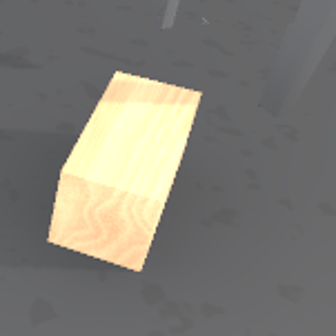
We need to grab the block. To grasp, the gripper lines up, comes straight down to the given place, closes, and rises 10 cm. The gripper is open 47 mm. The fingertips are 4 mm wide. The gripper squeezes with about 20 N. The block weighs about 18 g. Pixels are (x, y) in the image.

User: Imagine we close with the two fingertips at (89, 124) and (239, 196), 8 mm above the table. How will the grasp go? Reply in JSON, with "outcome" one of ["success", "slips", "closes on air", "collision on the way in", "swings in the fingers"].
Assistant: {"outcome": "success"}
